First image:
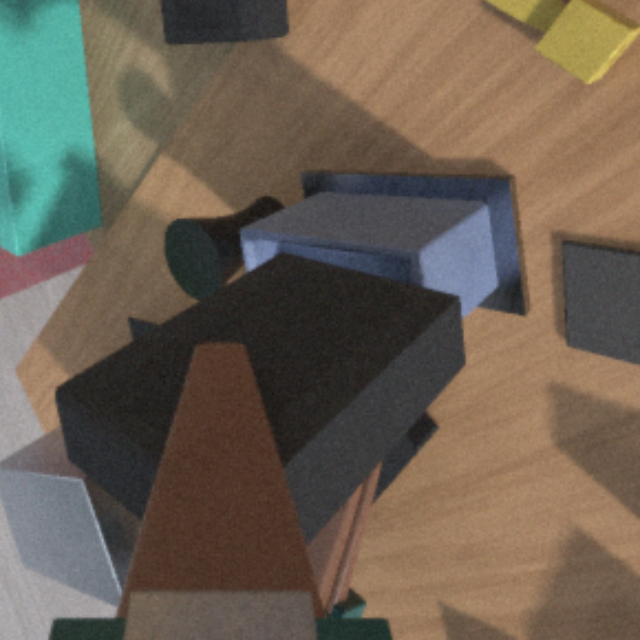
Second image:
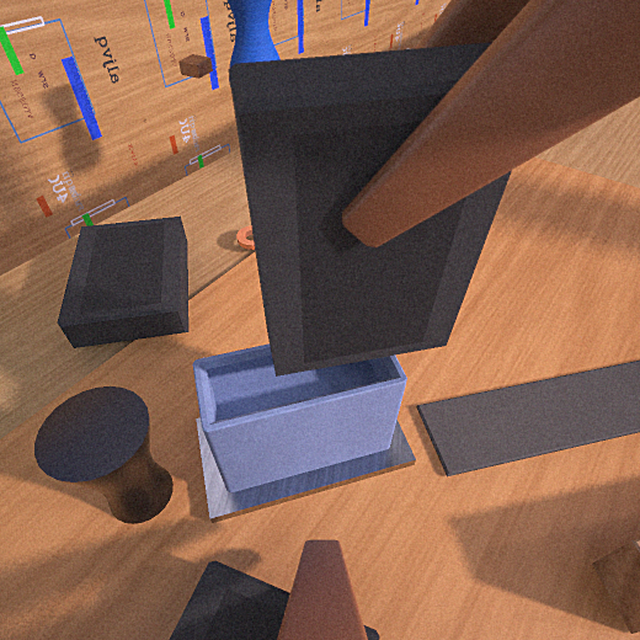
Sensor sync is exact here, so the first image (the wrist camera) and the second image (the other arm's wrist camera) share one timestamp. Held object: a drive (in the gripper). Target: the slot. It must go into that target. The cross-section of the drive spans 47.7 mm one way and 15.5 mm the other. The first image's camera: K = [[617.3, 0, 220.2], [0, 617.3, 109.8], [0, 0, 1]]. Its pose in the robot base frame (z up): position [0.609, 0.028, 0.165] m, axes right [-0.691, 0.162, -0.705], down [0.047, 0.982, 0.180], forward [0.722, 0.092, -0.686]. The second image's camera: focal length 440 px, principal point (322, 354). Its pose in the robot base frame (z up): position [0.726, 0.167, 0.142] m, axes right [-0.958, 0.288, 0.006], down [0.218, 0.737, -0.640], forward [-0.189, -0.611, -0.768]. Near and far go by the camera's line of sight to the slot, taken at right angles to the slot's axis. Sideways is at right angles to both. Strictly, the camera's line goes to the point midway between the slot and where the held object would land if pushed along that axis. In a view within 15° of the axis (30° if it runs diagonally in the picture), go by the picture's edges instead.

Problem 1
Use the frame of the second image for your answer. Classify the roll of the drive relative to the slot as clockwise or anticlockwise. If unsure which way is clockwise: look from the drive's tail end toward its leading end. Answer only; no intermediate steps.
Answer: Clockwise

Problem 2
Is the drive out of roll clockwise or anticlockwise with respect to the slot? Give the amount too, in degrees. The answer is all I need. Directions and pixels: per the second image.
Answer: Clockwise, 4.2°

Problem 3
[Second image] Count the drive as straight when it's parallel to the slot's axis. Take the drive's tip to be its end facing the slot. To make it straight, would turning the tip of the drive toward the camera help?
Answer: Yes

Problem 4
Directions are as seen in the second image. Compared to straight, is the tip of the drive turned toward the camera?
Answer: No

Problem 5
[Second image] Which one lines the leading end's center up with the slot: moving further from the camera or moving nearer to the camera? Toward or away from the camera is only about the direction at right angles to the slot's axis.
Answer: Nearer

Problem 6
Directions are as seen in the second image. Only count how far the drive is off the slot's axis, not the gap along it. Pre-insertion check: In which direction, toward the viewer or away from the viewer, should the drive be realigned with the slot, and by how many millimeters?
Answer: Toward the viewer, 6.2 mm

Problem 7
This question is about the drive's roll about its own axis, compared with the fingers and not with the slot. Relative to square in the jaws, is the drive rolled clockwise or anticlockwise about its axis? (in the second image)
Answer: Anticlockwise
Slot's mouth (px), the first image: (323, 283)
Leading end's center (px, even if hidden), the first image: (366, 299)
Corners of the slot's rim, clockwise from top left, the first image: (248, 240), (405, 263), (415, 336), (258, 299)
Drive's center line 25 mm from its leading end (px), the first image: (301, 351)
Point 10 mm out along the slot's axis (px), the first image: (299, 298)
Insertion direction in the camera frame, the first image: [0.70, -0.18, 0.69]
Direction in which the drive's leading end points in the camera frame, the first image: [0.71, -0.23, 0.67]
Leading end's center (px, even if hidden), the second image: (355, 341)
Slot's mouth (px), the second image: (298, 370)
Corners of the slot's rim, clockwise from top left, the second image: (205, 365), (370, 329), (393, 374), (214, 418)
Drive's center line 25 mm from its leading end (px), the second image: (362, 276)
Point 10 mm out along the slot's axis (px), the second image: (297, 347)
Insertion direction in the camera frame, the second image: [-0.01, 0.64, 0.77]
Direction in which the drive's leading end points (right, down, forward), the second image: [0.00, 0.60, 0.80]
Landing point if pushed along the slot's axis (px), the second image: (354, 354)
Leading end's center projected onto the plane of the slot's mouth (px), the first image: (379, 290)
